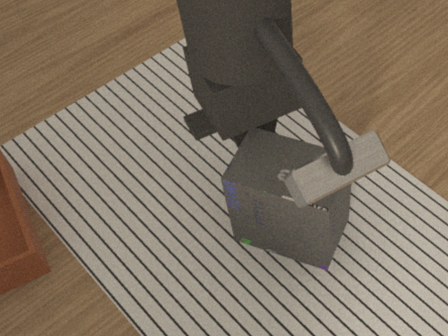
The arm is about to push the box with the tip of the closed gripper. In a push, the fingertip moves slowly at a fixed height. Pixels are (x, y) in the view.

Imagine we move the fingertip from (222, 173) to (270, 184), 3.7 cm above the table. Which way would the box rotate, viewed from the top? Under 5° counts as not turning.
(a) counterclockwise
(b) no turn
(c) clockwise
c
